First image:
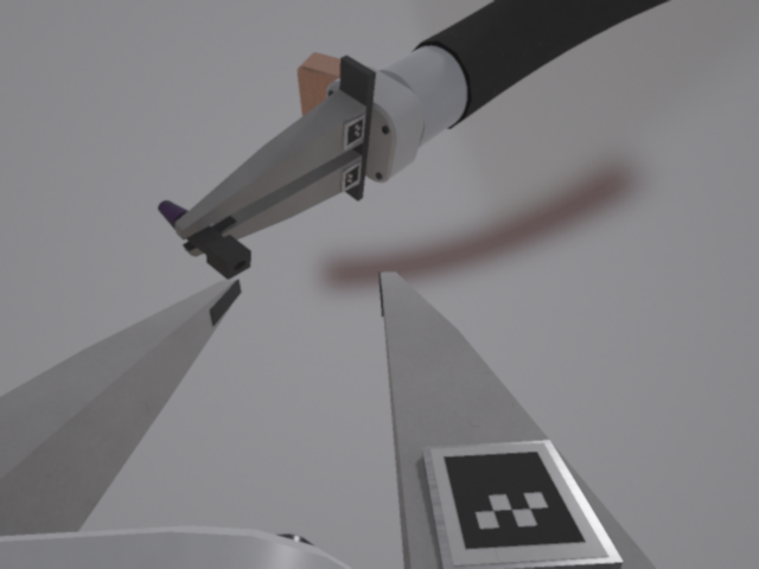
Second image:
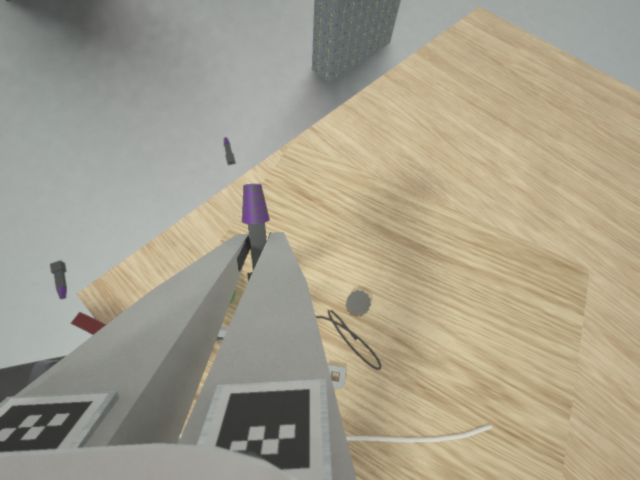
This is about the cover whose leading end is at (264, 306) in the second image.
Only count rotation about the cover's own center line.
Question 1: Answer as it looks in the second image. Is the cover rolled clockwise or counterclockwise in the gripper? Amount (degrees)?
Counterclockwise, 14.2 degrees
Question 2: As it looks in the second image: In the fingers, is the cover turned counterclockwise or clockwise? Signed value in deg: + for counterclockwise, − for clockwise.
14.2
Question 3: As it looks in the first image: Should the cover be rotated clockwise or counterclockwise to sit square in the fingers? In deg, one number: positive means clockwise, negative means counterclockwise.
-14.2
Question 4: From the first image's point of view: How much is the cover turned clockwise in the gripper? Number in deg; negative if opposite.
14.2
